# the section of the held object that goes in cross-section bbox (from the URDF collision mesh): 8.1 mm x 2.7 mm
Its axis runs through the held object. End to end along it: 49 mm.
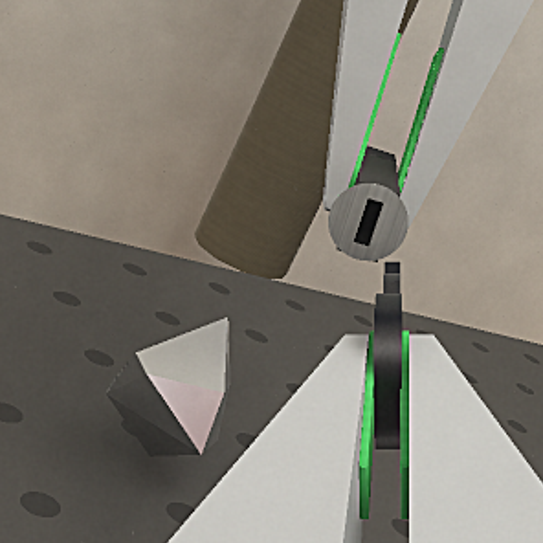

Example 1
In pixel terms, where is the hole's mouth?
(368, 222)

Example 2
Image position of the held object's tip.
(392, 267)

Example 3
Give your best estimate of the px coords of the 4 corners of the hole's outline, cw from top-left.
(367, 197), (383, 202), (368, 246), (353, 241)

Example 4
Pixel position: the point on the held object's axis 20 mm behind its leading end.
(391, 315)

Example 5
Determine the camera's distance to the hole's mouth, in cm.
18.7 cm

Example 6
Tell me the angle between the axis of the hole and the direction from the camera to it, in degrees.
14.1

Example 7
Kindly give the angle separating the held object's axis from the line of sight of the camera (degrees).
22.0

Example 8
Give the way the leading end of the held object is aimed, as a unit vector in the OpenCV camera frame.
[-0.01, -0.33, 0.94]

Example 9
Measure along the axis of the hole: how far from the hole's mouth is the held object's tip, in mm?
Hard to tell when looking along the axis: probably 0 to 17 mm. A look from the side would help.

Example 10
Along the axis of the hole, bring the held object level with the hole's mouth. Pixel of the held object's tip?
(392, 264)

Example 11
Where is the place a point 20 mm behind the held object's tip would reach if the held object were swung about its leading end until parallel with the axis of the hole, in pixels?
(395, 303)

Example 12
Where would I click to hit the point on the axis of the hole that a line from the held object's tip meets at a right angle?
(368, 225)

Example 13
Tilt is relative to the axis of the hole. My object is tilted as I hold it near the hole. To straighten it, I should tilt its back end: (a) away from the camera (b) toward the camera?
b

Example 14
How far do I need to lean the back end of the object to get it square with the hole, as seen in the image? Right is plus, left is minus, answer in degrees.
2.2°

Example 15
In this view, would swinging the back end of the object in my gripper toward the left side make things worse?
Yes

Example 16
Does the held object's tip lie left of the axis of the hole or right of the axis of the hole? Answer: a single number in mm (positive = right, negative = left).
4.0

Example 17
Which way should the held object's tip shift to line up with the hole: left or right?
left

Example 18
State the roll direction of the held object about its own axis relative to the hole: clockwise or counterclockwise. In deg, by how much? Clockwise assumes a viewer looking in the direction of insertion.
18.8 degrees counterclockwise

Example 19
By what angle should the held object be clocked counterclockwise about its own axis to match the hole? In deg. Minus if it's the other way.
-18.8

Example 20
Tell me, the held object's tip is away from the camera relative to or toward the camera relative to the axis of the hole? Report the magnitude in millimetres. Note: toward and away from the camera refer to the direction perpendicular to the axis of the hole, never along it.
7.8 mm away

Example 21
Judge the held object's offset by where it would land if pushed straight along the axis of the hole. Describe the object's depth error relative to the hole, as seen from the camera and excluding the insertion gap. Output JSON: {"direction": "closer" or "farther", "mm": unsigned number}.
{"direction": "farther", "mm": 7.8}

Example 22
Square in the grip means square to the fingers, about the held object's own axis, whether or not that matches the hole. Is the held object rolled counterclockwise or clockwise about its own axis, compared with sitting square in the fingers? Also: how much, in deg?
0.0 degrees
